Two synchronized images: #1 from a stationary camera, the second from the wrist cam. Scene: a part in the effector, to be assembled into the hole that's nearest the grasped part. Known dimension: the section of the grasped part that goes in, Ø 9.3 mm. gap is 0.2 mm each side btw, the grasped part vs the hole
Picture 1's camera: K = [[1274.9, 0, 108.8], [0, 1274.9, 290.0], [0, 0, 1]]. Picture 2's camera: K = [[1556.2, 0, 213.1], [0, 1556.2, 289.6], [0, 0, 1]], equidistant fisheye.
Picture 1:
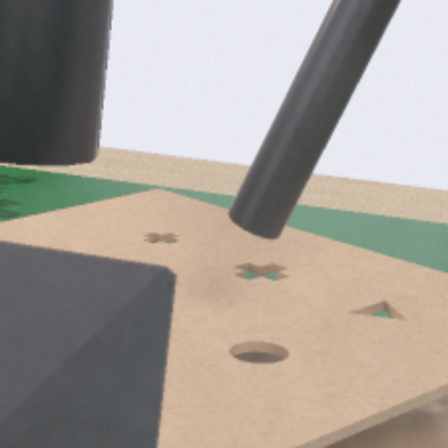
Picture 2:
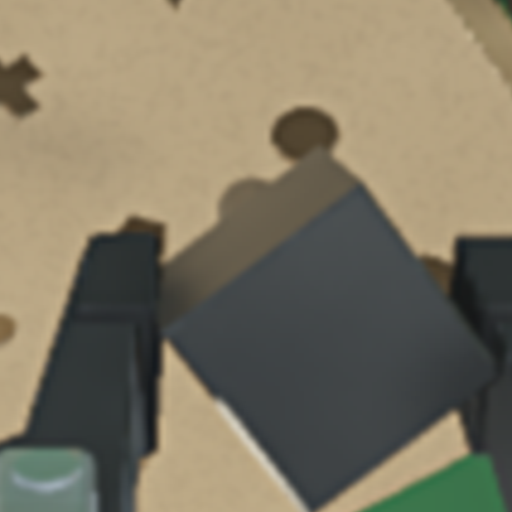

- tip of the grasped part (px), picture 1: (252, 226)
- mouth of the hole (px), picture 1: (259, 352)
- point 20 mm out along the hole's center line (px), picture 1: (265, 233)
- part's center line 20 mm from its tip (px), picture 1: (308, 116)
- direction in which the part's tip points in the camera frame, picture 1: [-0.40, 0.85, 0.34]
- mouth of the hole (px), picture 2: (305, 136)
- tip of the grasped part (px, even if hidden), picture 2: (252, 212)
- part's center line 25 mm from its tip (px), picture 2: (272, 247)
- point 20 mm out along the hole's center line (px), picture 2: (312, 213)
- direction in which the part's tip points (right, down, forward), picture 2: [-0.07, -0.20, 0.98]
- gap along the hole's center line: 18.8 mm
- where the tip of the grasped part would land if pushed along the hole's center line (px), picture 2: (250, 140)
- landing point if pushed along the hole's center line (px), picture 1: (247, 335)

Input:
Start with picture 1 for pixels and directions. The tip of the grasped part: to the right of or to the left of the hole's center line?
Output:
left

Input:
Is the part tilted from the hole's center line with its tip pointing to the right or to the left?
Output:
left

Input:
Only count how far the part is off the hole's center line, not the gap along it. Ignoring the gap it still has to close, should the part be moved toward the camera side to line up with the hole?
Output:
Yes

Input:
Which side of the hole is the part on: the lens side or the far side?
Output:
the far side
